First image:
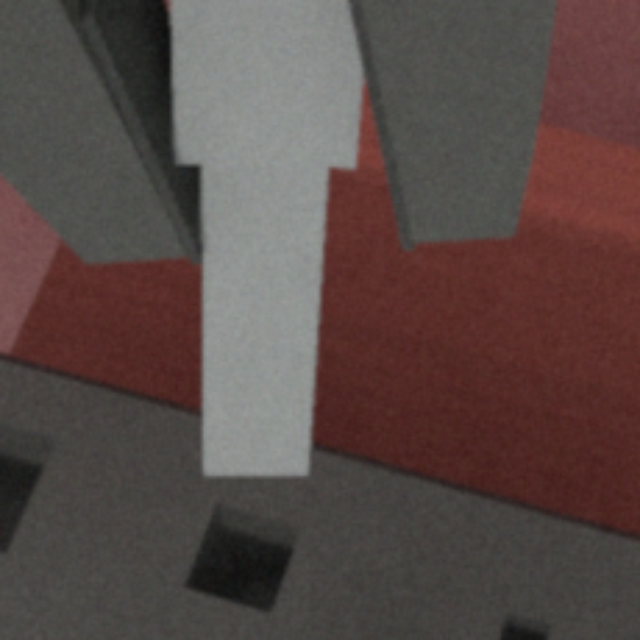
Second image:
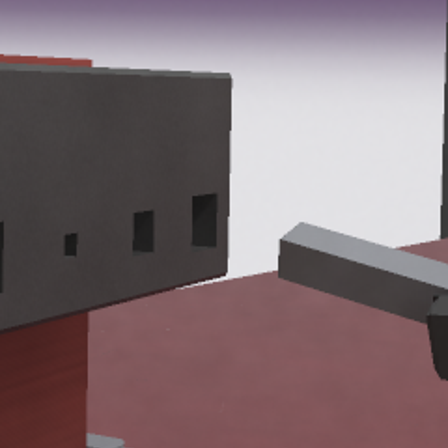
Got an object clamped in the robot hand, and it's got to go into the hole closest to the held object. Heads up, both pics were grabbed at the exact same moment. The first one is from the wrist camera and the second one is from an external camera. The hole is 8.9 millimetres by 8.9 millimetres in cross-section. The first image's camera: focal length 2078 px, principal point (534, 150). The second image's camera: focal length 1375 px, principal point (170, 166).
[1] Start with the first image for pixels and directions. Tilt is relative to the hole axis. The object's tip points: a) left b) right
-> a

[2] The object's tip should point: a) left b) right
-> b

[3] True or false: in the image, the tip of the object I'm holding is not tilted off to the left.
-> False

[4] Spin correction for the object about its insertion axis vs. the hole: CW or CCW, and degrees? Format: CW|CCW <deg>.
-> CW 20

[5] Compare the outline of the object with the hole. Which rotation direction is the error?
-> Counterclockwise

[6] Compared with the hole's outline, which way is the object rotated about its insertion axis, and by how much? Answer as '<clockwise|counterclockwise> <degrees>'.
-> counterclockwise 20

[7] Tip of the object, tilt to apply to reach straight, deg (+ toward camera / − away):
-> -7°

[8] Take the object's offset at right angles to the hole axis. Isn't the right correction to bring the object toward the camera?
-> No

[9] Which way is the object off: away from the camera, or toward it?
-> toward

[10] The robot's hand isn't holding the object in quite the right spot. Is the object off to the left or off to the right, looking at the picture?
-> It's off to the right.
